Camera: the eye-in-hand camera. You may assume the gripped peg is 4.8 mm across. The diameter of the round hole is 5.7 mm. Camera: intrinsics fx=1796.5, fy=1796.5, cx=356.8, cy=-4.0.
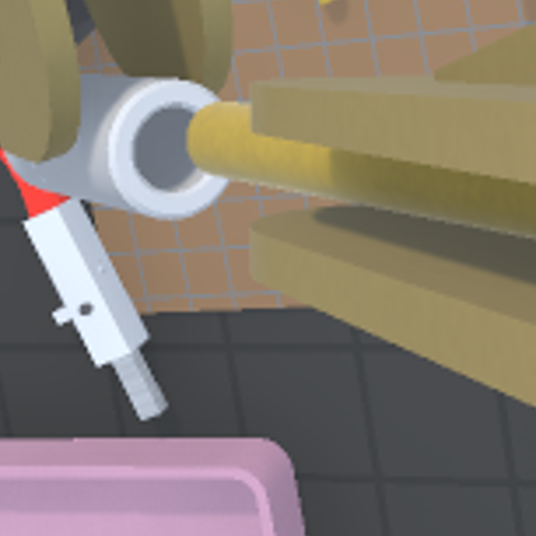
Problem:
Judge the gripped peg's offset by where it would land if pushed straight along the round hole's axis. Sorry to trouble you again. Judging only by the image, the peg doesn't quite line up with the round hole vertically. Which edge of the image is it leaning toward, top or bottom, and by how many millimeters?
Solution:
Top, 1.1 mm
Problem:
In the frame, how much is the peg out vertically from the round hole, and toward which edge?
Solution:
1.1 mm, toward the top edge
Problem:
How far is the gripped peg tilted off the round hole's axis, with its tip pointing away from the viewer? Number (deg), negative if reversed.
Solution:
1
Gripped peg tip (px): (221, 138)
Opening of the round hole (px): (176, 149)
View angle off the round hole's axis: 23°
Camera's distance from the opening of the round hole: 12.1 cm
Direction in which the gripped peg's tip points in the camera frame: [-0.46, 0.01, 0.89]
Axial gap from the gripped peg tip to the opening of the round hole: 0.0074 m
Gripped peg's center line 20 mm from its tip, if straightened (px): (373, 159)
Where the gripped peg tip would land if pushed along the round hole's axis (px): (176, 132)
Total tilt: 1°
